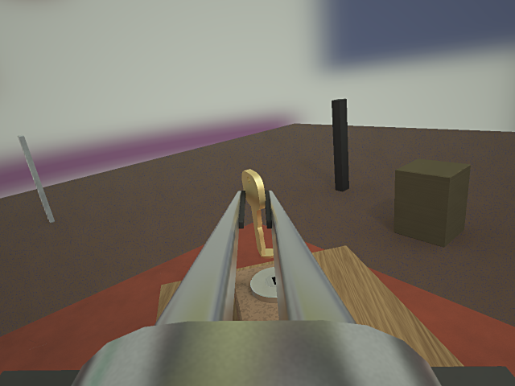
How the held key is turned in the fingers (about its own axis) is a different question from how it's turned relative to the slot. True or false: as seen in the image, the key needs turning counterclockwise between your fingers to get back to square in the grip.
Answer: False
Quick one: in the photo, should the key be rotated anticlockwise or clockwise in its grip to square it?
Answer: It should be rotated clockwise in its grip.
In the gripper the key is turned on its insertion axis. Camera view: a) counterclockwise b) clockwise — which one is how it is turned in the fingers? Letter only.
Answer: a
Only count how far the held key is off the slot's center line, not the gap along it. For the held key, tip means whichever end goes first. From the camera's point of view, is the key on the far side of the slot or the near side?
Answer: The near side
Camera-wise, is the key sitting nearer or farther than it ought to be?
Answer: nearer
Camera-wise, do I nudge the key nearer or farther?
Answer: farther
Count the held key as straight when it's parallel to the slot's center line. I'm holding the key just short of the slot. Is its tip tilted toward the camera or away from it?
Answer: Away from the camera.
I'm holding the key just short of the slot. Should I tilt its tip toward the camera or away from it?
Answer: Toward the camera.
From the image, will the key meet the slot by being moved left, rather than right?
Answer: No
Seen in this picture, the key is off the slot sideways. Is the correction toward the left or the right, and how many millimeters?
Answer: Toward the right, 6 mm
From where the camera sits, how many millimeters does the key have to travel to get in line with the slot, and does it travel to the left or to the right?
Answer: 6 mm, to the right
